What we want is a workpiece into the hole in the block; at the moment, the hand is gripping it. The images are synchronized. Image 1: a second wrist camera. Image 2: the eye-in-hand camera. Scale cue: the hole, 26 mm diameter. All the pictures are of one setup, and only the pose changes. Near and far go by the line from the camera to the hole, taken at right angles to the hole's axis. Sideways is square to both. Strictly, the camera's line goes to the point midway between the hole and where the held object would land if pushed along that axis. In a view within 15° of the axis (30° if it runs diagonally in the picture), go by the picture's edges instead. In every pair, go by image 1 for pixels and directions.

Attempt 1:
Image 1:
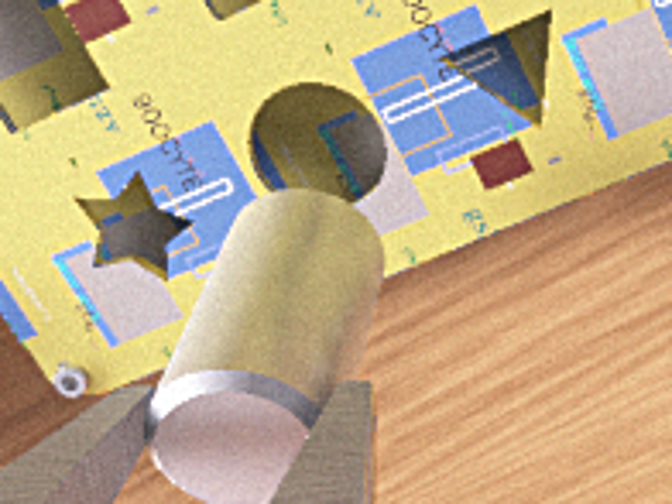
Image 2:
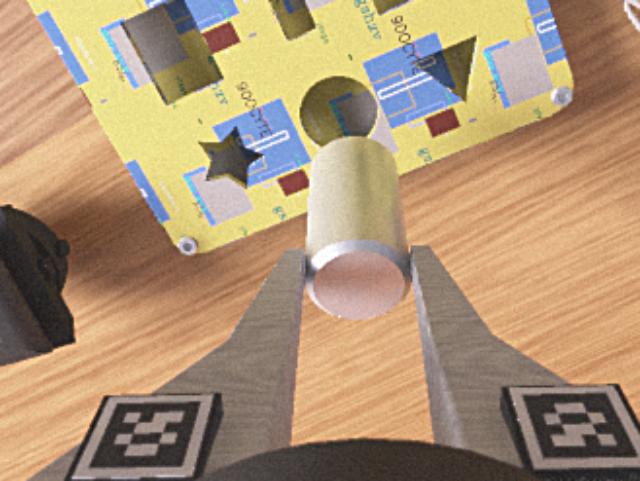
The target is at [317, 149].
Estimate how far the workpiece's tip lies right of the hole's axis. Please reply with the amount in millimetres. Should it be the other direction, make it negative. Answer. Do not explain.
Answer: 4.8
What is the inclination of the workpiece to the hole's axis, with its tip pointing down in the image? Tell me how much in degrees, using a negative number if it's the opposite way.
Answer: -11.6
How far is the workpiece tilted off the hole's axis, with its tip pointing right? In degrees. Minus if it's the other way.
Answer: -1.0
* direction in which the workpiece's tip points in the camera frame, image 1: [-0.02, -0.55, 0.83]

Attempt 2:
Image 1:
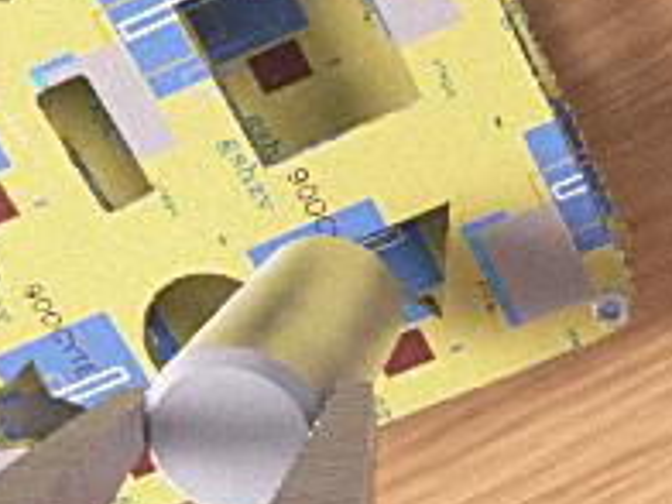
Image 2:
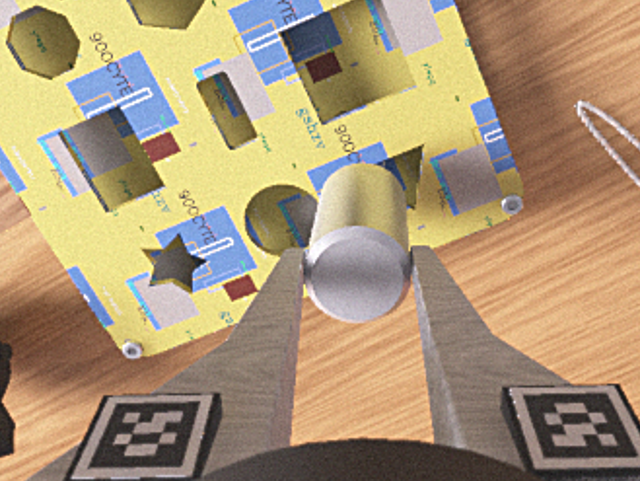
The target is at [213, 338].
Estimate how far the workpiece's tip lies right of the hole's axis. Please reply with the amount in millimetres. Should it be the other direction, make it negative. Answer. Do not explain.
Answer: 25.1
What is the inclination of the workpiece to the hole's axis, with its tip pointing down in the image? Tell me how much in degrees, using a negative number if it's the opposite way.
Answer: 1.8
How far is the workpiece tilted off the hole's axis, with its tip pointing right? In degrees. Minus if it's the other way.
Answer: 2.6
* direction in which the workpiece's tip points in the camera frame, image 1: [0.04, -0.33, 0.94]

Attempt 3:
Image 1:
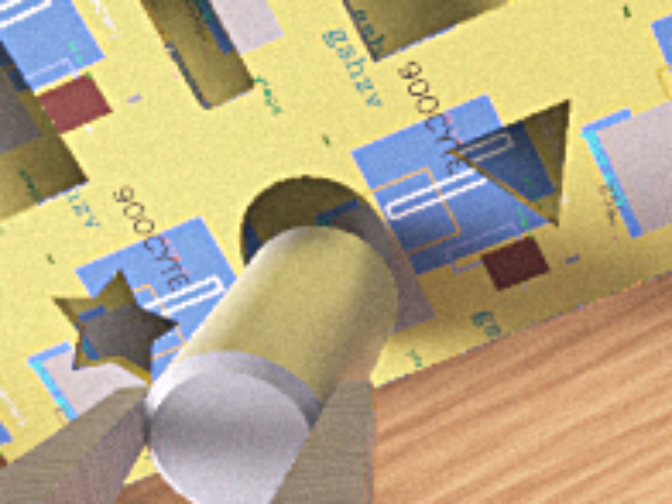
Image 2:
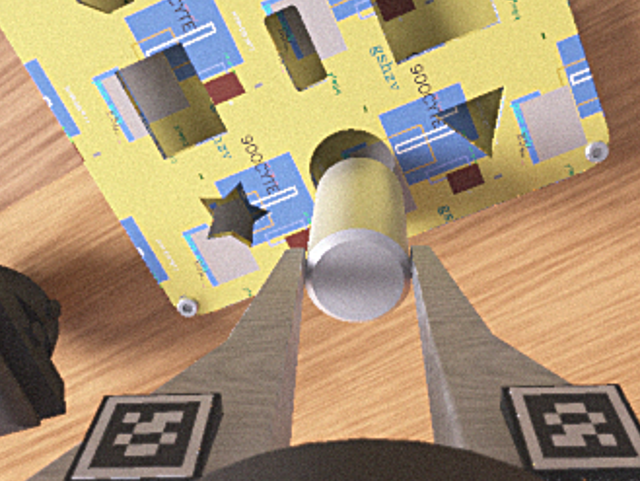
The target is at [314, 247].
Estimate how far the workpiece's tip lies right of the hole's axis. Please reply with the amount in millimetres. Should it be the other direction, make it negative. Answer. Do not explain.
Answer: 5.5
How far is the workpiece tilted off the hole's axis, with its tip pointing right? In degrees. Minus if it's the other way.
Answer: 0.6
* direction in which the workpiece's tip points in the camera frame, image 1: [0.02, -0.37, 0.93]

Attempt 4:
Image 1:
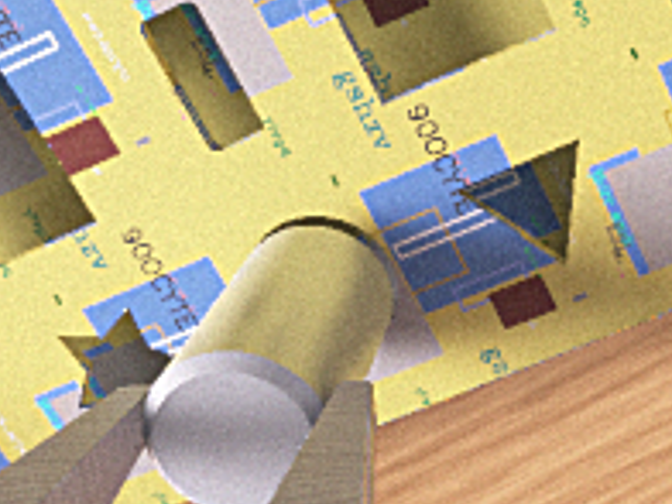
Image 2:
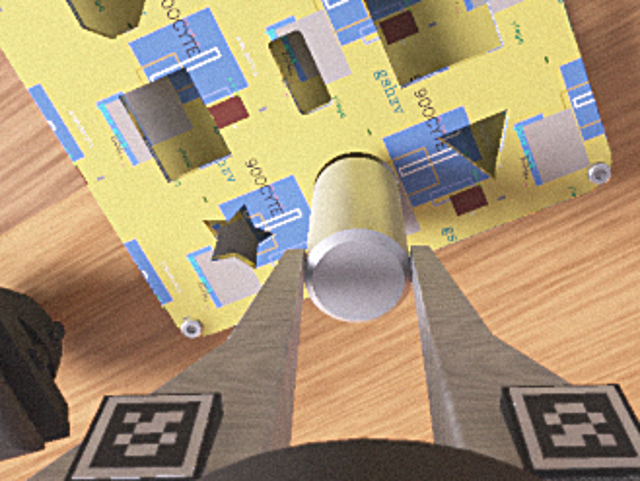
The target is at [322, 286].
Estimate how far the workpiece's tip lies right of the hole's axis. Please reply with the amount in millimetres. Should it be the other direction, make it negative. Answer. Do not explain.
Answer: 0.0
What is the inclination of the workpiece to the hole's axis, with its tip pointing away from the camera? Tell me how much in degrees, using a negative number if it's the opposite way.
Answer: 0.0
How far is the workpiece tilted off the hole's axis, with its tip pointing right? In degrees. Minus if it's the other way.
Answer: 0.0
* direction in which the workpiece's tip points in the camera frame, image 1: [0.00, -0.37, 0.93]
